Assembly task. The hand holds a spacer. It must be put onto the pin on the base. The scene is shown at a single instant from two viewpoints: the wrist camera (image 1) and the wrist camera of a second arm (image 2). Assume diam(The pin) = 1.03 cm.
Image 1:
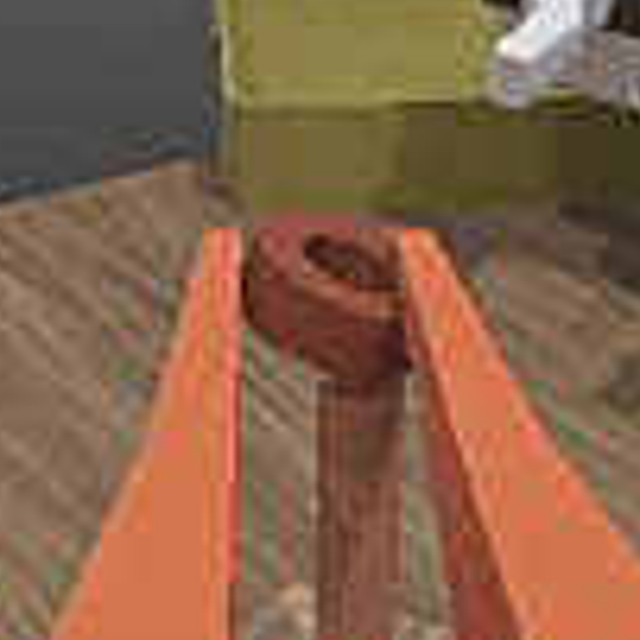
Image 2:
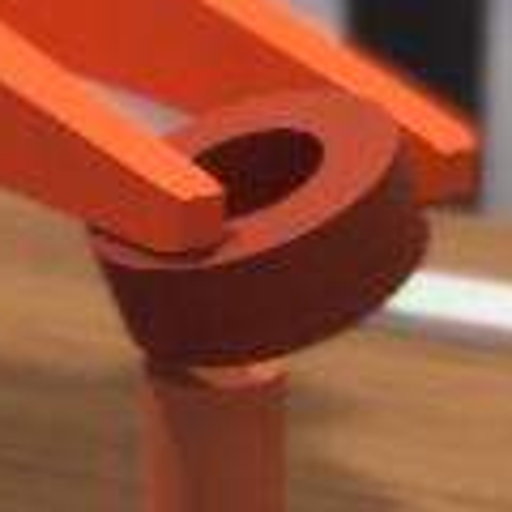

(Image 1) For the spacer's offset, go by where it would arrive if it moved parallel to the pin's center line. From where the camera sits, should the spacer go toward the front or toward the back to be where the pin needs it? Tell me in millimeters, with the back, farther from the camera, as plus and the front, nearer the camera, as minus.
-1.0 mm
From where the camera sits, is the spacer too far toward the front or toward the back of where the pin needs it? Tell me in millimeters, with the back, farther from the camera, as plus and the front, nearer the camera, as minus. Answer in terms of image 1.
+1.0 mm
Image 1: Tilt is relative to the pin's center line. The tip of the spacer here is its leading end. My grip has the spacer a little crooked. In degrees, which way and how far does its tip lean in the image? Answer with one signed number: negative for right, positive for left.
22°
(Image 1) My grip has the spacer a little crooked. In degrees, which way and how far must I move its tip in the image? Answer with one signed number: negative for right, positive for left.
-22°
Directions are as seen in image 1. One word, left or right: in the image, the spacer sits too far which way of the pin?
left
